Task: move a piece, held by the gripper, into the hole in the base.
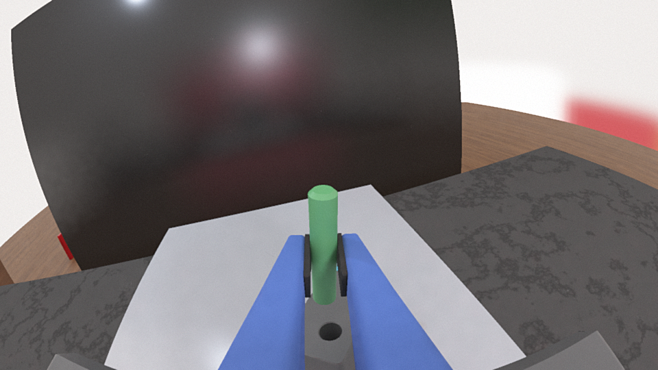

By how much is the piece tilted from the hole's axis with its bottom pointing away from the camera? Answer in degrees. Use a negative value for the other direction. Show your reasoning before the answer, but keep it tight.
If it were straight, the piece would be seen about 44° from end-on
It's seen about 41° from end-on
Its rear end leans 44 - 41 = 3° towards the camera, so its bottom points away from the camera
Answer: 3

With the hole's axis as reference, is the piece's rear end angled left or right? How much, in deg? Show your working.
Bottom at (324,298)
50 mm back along its center line: (323,214)
If it were straight, that would be at (305,213)
The difference has a component of 16.9 px right
At about 2.5 px/mm, that's 16.9 / 2.5 = 6.8 mm
Its rear end leans asin(6.8 / 50) = 8° that way, so its bottom points left
Answer: Right, 8°
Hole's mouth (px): (330,331)
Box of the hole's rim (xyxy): [318, 322, 341, 340]
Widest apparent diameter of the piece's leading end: 16 px
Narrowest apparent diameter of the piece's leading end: 12 px
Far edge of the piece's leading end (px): (323,292)
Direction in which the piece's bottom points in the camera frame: [0.00, 0.91, 0.42]
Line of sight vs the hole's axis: 37°
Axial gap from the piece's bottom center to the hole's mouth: 28.3 mm
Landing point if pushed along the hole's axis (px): (332,330)
